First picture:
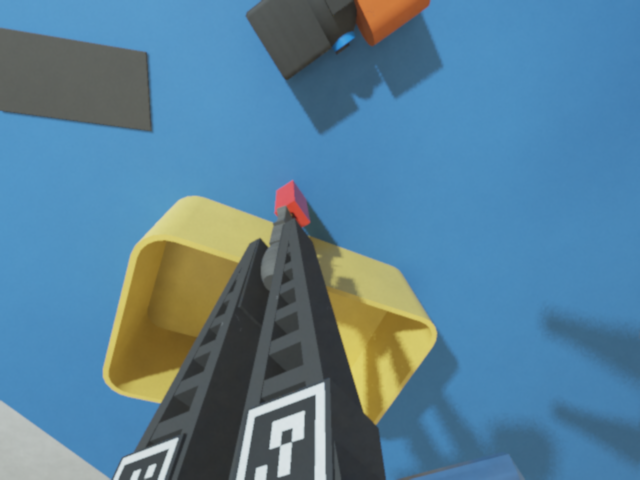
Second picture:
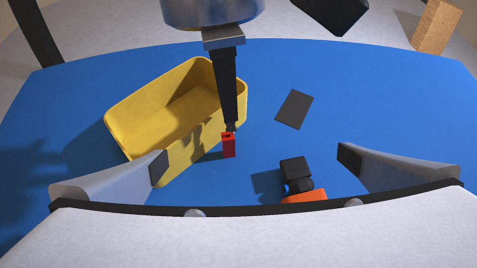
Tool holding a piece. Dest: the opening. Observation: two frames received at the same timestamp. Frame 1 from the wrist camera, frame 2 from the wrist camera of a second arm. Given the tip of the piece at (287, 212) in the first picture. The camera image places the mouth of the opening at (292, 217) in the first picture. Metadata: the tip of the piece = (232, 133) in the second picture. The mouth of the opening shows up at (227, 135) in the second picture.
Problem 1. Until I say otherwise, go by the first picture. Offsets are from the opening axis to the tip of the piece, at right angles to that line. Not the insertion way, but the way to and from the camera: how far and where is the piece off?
3.6 mm too close to the camera
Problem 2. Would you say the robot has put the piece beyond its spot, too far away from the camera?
No
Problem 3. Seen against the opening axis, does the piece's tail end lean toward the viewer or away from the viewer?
away
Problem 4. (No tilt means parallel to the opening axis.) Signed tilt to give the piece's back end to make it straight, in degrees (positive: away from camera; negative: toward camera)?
-7°
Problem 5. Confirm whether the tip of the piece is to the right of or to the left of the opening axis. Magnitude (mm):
2.2 mm left
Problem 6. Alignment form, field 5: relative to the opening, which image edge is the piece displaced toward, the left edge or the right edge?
Left edge
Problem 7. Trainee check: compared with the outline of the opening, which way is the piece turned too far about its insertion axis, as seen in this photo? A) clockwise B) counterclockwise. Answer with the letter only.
A
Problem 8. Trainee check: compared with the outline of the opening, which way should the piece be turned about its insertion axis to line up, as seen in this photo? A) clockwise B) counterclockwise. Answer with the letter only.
B
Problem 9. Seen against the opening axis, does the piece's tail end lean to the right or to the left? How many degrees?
5° left
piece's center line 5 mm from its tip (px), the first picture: (286, 217)
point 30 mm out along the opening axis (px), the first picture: (294, 247)
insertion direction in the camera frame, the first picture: [-0.09, -0.42, 0.90]
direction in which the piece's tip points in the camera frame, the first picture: [0.00, -0.54, 0.84]
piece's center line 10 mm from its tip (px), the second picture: (230, 126)
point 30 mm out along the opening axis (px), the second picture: (226, 116)
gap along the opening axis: 2.7 mm
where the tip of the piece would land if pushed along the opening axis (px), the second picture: (232, 135)
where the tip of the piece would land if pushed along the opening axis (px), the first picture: (287, 210)
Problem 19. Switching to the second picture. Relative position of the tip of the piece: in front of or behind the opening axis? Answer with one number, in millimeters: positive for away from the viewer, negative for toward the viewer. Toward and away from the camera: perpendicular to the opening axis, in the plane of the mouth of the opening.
0.5
